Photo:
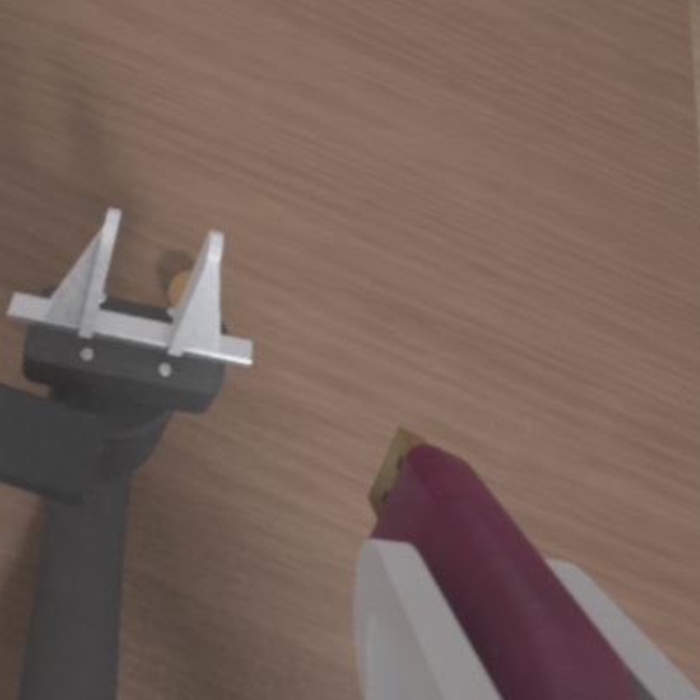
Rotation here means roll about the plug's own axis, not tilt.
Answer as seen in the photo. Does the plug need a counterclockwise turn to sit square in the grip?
Yes
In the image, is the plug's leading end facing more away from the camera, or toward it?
Away
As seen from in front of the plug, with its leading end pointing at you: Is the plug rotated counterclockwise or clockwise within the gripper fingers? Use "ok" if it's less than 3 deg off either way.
Counterclockwise
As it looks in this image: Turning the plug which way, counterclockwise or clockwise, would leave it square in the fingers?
Counterclockwise
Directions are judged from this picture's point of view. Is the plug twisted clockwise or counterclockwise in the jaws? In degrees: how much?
Clockwise, 18 deg
